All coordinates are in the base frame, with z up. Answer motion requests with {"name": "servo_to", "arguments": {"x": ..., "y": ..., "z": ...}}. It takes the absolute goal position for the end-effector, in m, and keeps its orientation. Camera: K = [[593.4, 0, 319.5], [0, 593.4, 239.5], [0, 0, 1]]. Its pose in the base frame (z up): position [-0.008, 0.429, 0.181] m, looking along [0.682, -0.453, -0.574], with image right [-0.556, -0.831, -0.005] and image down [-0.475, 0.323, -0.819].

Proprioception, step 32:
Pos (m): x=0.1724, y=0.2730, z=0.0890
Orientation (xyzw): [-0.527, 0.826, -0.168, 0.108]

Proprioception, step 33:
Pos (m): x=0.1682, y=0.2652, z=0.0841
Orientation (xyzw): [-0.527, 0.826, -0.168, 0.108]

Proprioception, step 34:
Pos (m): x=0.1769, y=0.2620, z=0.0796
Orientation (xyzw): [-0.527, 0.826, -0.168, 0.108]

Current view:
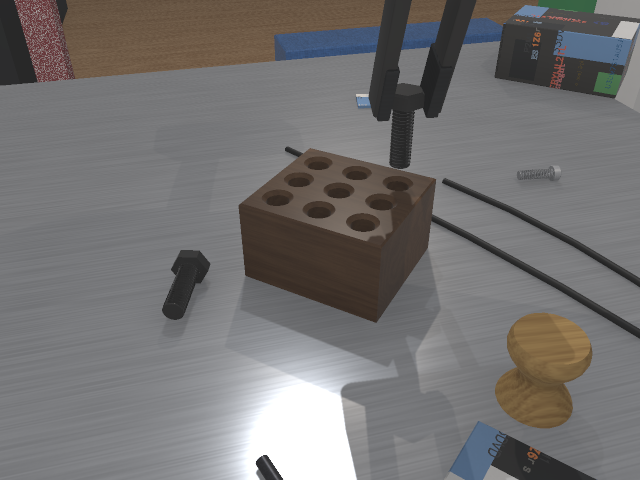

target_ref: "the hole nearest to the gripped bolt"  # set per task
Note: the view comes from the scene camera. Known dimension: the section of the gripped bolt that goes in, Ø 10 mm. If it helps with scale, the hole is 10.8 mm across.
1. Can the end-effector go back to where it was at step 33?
{"name": "servo_to", "arguments": {"x": 0.1682, "y": 0.2652, "z": 0.0841}}

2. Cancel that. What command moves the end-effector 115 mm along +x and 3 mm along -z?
{"name": "servo_to", "arguments": {"x": 0.2919, "y": 0.2620, "z": 0.0766}}

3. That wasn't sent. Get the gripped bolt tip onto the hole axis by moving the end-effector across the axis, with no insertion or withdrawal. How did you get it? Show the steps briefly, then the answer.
Now at x=0.1769, y=0.2620, z=0.0796
Move by x=0.0000, y=0.0002, z=0.0000
x: 0.1769 + 0.0000 = 0.1769
y: 0.2620 + 0.0002 = 0.2622
z: 0.0796 + 0.0000 = 0.0796
Final answer: {"name": "servo_to", "arguments": {"x": 0.1769, "y": 0.2622, "z": 0.0796}}
